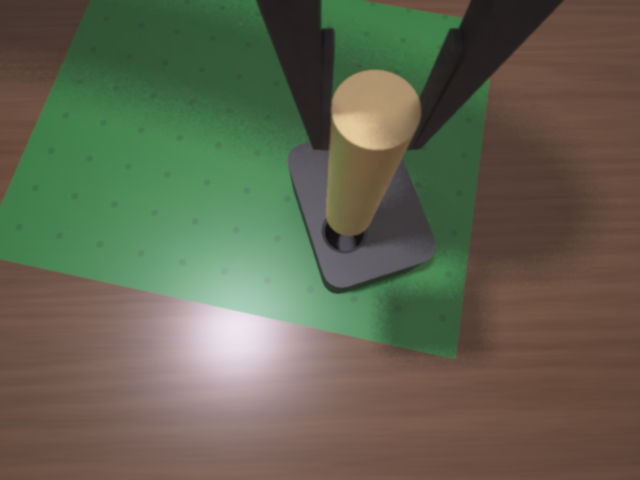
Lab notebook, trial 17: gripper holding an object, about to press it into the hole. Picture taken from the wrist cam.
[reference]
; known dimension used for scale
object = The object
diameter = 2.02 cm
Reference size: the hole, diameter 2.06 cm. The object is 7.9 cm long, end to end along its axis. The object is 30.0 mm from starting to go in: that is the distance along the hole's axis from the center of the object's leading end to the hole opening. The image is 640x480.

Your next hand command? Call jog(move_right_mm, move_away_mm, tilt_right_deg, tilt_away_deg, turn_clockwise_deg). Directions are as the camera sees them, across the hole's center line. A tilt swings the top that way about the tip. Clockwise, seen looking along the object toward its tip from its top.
jog(0.0, 0.0, 0, 0, 0)
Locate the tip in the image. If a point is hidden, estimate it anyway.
[349, 213]
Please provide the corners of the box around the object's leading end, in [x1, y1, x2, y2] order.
[326, 191, 372, 235]
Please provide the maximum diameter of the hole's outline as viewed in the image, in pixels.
40 px
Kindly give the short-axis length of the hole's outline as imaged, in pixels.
38 px
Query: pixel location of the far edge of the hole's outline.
[349, 212]
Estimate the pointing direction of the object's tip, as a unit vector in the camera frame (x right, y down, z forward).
[0.00, 0.23, 0.97]
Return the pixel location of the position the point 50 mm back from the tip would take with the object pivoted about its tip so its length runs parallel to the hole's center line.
[362, 163]
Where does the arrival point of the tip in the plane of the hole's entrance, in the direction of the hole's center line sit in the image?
[344, 230]
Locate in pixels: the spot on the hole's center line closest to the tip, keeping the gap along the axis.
[349, 213]
